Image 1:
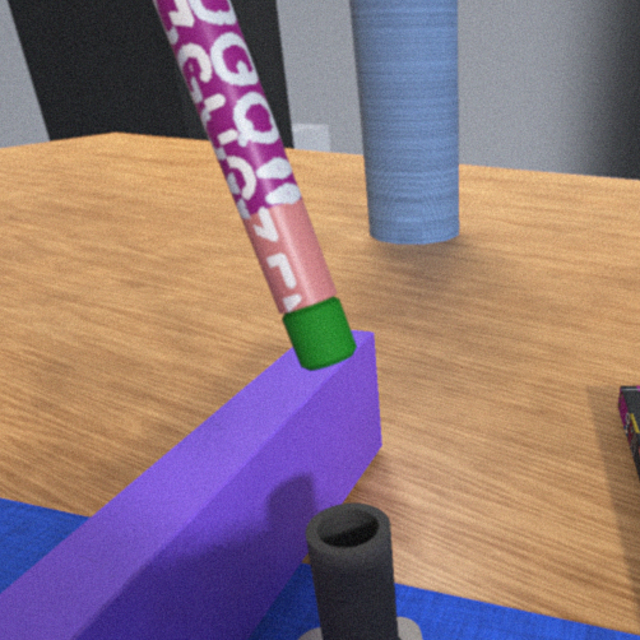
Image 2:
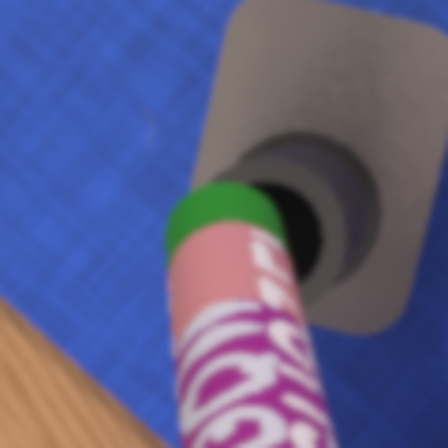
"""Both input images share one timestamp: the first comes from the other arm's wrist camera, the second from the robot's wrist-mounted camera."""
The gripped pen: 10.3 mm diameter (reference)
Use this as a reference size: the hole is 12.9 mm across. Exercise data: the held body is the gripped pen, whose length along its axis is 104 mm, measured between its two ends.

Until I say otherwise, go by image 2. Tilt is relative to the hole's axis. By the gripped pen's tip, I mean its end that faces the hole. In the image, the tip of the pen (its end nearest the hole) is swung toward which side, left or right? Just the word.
left
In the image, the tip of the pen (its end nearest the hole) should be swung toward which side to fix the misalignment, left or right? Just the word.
right
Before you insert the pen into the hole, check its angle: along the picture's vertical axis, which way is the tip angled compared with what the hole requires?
Up
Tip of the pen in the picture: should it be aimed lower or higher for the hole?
lower
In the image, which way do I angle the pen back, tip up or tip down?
Tip down
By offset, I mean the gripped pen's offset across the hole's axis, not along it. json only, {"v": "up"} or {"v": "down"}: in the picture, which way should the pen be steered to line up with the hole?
{"v": "down"}
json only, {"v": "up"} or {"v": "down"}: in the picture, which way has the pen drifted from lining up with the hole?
{"v": "up"}
